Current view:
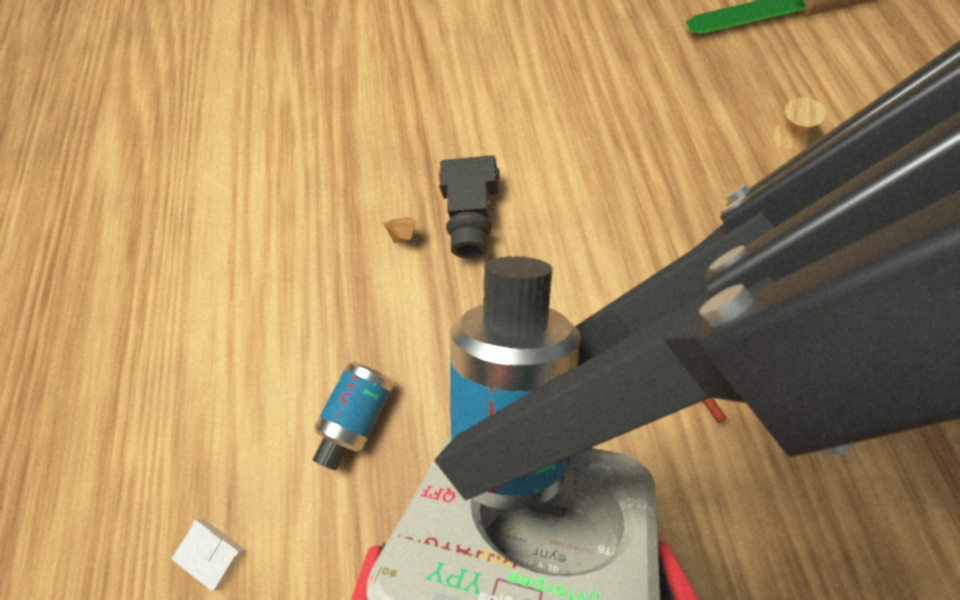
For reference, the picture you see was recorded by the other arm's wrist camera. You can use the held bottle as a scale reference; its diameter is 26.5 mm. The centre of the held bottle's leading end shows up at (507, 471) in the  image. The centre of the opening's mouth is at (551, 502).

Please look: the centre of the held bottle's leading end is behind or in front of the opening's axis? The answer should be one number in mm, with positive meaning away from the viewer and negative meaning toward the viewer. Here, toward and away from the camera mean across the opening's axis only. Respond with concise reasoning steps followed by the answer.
Leading end at (507, 471), opening at (551, 502)
Gap along the axis ≈ 2.1 mm
Pushed straight in, it lands at (507, 478)
Its miss has a component of 19.9 px away from the viewer
Scale that way ≈ 3.25 px/mm
Offset = 19.9 / 3.25 = 6.1 mm
Answer: +6.1
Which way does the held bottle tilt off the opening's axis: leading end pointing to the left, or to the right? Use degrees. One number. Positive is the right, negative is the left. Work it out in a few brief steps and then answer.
Leading end at (507, 471)
50 mm back along its center line: (518, 269)
If it were straight, that would be at (513, 268)
The difference has a component of 4.5 px to the right
At about 5.17 px/mm, that's 4.5 / 5.17 = 0.9 mm
Its back end leans asin(0.9 / 50) = 1° that way, so its leading end points to the left
Answer: -1
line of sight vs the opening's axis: 45°
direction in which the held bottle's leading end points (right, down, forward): [-0.02, 0.92, 0.39]
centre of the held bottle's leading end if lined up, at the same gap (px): (551, 495)
